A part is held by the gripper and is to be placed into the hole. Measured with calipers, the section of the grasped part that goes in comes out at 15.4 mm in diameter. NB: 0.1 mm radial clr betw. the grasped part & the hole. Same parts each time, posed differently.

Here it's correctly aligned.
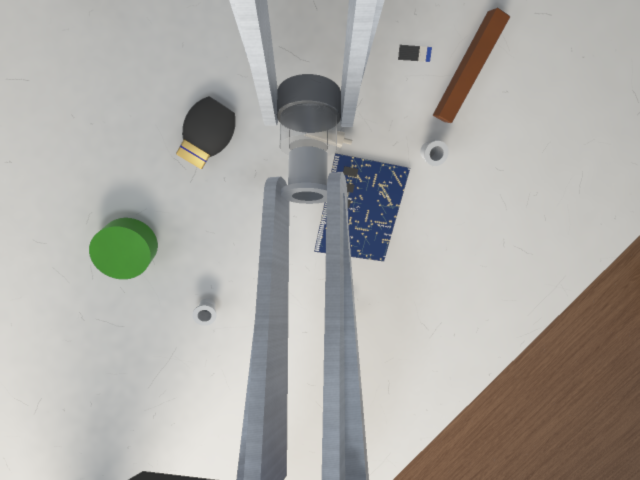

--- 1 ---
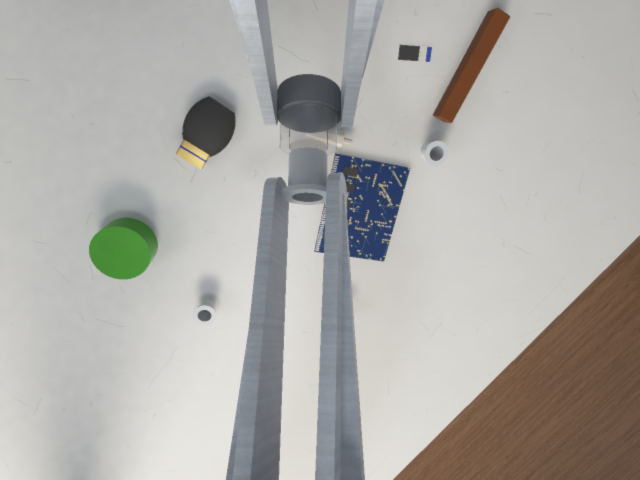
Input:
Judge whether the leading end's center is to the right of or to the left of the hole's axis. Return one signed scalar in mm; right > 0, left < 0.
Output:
0.0
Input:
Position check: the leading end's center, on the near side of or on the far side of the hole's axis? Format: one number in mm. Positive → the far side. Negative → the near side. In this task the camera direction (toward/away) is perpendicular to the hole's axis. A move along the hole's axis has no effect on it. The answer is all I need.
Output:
0.0
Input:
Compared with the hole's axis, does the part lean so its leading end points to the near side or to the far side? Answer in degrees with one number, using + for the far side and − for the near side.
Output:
0
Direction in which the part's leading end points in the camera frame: [0.01, -0.98, 0.19]
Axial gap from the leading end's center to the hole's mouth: 3.4 mm

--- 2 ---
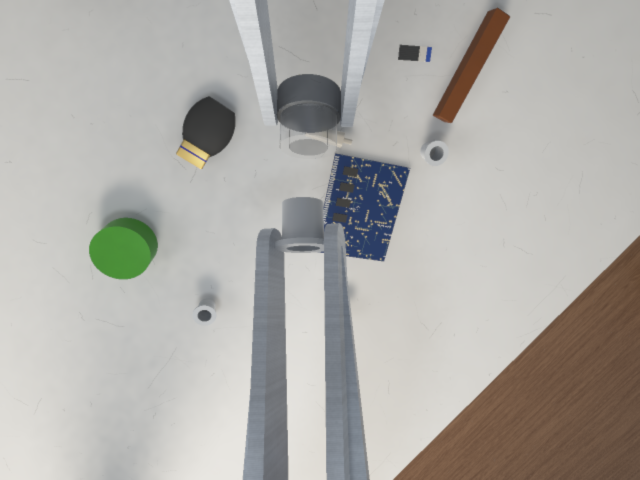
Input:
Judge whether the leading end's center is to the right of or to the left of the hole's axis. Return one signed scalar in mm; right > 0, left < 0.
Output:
-1.8
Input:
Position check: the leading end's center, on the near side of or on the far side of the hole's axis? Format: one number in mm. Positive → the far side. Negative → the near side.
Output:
-5.1
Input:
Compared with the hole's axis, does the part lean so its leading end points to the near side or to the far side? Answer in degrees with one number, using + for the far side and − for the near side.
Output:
0
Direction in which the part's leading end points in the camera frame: [-0.02, -0.98, 0.19]
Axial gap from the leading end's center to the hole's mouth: 24.4 mm

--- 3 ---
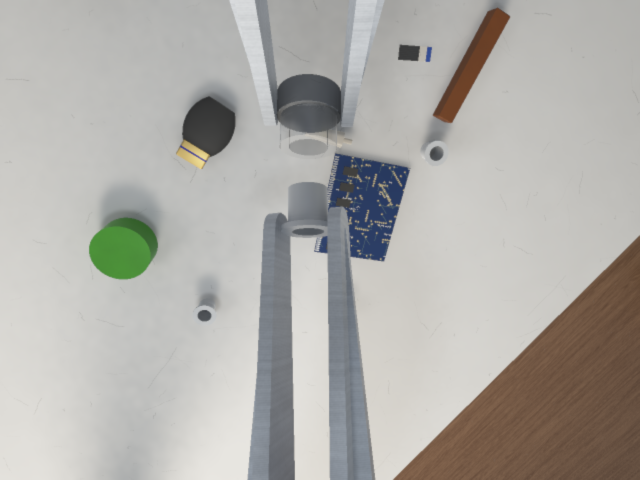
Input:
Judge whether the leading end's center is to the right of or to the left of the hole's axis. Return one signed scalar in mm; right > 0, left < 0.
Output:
0.0
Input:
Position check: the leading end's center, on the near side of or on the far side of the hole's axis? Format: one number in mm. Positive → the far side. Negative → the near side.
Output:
0.0
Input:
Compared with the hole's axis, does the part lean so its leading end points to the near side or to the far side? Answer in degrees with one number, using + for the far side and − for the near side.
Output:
2
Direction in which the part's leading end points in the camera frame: [-0.02, -0.98, 0.21]
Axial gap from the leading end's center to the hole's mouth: 17.1 mm

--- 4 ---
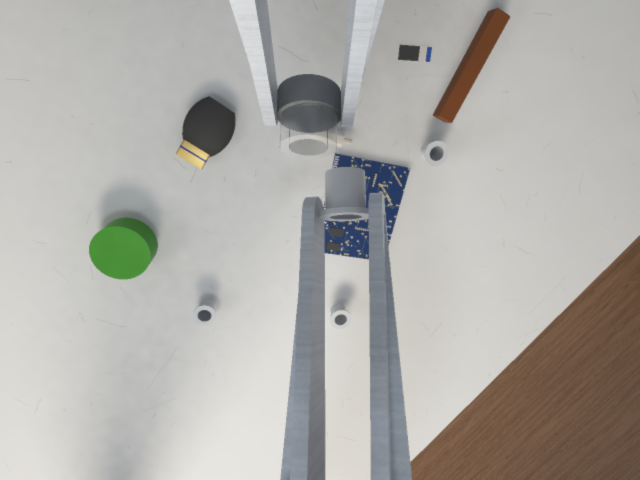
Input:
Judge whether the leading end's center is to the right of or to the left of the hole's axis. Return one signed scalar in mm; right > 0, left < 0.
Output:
14.3
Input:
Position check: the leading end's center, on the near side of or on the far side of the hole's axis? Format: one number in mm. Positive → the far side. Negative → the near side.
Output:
-3.8
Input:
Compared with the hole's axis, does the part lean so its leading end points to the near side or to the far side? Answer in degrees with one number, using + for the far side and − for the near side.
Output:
-5
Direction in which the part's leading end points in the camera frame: [-0.02, -1.00, 0.10]
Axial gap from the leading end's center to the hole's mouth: 11.8 mm

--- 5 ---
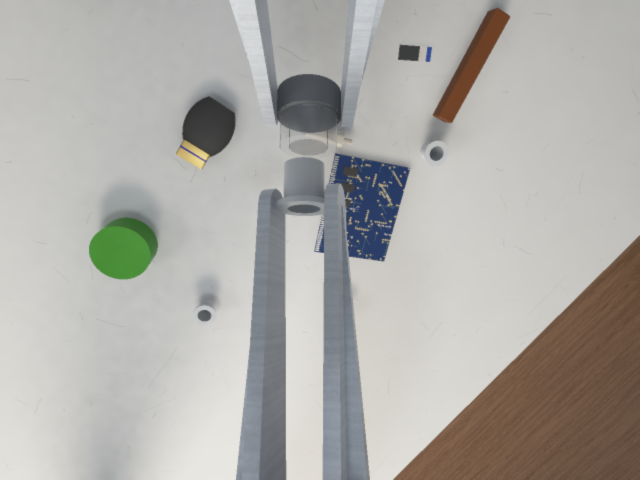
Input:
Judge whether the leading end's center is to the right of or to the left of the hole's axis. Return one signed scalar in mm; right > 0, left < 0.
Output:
-1.5
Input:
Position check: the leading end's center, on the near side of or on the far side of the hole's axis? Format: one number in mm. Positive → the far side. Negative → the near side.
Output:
-5.3
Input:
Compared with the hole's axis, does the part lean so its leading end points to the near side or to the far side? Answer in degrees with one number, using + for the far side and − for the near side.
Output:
0
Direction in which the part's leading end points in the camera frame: [0.00, -0.98, 0.19]
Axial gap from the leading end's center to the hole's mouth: 9.5 mm

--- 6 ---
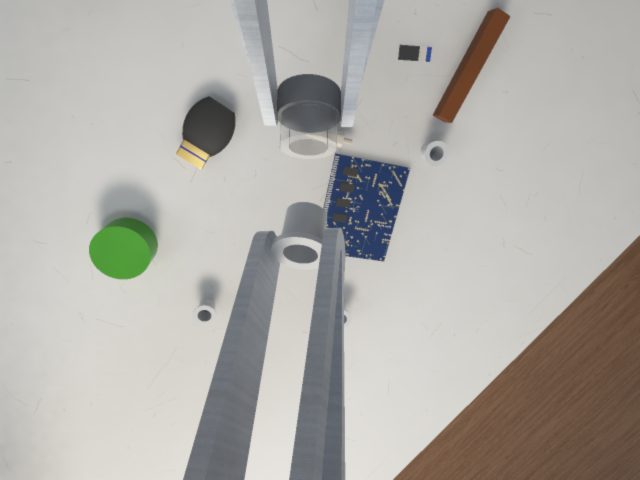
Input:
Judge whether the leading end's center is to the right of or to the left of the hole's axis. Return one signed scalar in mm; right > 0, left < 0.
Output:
-0.3
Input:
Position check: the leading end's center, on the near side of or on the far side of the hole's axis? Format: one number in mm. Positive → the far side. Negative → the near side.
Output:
-5.4
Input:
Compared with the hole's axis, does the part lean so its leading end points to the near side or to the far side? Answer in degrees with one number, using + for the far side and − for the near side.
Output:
23
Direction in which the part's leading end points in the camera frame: [0.10, -0.82, 0.56]
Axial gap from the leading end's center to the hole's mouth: 29.1 mm

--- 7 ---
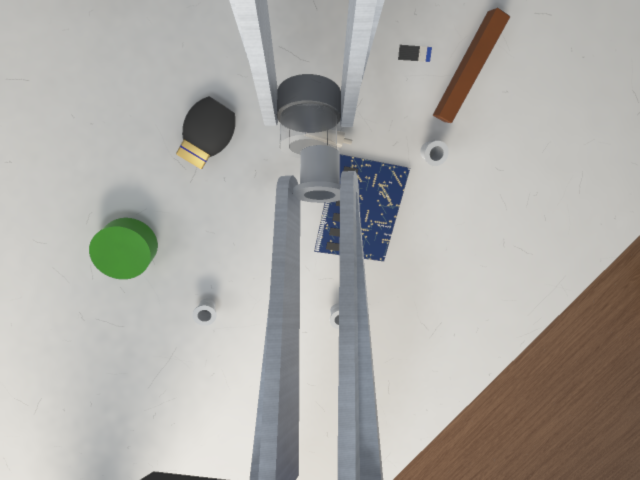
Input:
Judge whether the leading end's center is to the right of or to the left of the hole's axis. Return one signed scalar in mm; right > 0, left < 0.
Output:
4.6
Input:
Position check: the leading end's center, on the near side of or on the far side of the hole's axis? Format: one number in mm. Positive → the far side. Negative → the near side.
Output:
-0.6
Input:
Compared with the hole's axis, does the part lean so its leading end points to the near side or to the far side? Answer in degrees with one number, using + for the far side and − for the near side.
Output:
0
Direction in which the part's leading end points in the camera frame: [0.01, -0.98, 0.19]
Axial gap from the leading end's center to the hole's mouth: 2.6 mm
